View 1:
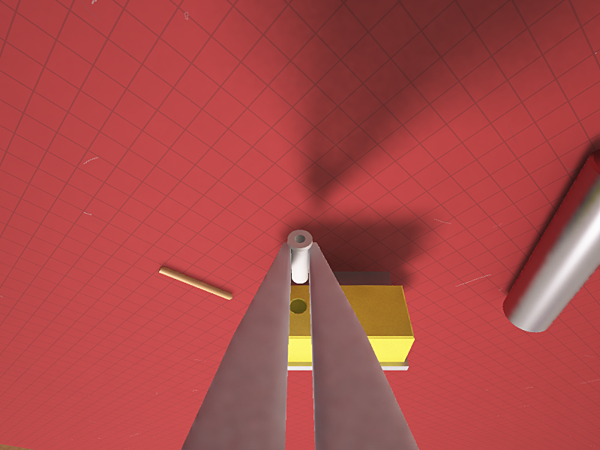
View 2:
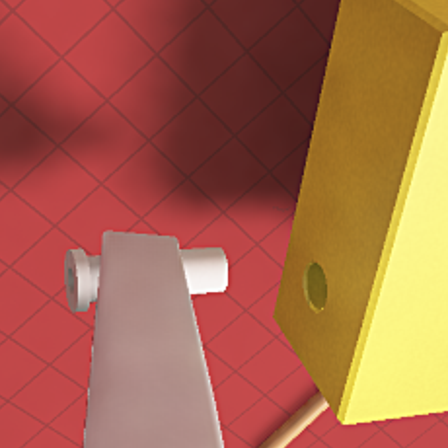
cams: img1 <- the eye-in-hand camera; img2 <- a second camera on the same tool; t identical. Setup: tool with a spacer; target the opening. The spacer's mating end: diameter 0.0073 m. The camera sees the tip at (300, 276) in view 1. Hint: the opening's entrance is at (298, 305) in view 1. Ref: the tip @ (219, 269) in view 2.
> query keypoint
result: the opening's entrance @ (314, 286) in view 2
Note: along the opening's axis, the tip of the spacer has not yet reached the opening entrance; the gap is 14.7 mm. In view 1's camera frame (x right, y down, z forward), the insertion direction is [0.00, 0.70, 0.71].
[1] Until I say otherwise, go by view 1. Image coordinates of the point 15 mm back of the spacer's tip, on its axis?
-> (300, 255)
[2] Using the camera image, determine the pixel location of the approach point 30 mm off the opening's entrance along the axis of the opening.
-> (297, 265)
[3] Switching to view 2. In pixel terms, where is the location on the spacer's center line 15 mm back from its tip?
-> (132, 276)
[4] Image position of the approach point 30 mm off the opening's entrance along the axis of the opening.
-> (139, 301)
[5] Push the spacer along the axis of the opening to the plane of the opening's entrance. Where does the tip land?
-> (301, 262)
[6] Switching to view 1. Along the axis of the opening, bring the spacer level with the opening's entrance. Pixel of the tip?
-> (300, 295)
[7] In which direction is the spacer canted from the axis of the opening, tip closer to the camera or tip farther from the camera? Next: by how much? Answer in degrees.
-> 0 degrees
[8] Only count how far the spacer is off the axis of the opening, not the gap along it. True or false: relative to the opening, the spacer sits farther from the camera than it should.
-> True
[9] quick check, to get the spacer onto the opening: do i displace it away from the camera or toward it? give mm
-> toward the camera, 5.7 mm
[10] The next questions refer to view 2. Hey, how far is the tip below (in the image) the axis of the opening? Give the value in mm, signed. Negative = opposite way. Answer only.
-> -4.1
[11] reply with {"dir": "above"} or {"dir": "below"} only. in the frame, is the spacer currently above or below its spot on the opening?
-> {"dir": "above"}
